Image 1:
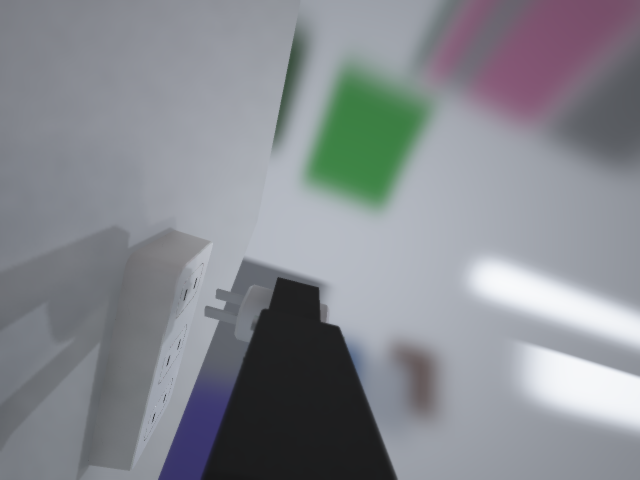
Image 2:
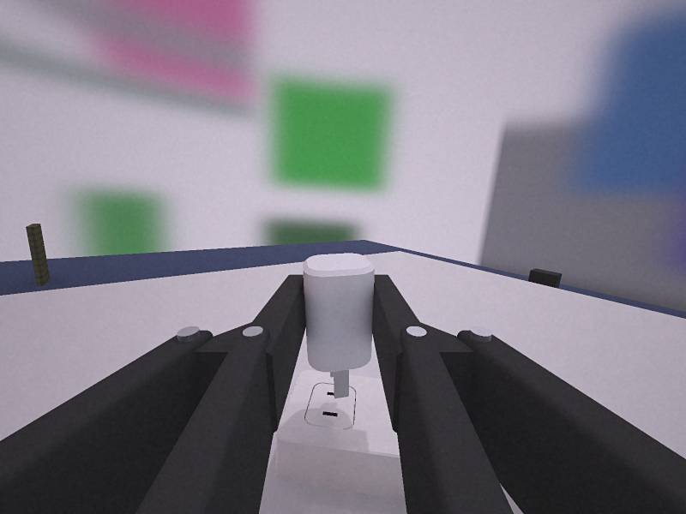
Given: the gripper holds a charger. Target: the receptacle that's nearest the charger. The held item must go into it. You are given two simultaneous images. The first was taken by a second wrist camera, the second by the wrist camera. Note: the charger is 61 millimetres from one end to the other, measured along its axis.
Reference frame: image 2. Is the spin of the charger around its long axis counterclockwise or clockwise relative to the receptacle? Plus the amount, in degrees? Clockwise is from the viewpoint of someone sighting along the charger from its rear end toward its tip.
16 deg counterclockwise

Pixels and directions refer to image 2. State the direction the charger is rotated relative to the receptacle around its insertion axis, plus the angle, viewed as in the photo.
counterclockwise, 16°

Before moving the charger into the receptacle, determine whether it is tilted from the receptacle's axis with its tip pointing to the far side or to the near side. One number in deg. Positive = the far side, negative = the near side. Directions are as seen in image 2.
6

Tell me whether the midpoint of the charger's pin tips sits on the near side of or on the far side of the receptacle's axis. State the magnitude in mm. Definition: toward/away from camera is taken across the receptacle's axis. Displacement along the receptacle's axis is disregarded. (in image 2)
2 mm to the near side

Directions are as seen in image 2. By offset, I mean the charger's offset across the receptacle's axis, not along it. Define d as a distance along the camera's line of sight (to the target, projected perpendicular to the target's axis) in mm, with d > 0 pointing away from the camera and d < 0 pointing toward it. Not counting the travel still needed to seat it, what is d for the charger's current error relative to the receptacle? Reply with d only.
-2

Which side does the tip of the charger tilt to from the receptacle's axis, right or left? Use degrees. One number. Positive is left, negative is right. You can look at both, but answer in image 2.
-4

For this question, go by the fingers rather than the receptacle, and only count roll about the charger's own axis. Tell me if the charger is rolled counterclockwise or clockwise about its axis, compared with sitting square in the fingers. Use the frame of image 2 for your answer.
counterclockwise
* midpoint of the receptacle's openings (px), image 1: (190, 289)
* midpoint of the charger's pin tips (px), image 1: (210, 301)
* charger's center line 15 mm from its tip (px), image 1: (238, 309)
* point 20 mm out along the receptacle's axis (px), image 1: (229, 299)
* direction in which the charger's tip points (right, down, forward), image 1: [-0.96, -0.28, -0.06]
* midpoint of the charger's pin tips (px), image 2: (338, 385)
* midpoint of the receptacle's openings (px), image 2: (332, 403)
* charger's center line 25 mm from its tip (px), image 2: (338, 339)
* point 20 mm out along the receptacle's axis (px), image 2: (334, 366)
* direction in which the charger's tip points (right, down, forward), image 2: [0.00, 0.95, 0.30]
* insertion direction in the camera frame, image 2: [-0.07, 0.98, 0.21]
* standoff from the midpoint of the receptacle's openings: 12 mm
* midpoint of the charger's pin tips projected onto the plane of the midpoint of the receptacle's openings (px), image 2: (337, 407)
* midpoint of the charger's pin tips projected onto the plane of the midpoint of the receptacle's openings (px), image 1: (187, 295)
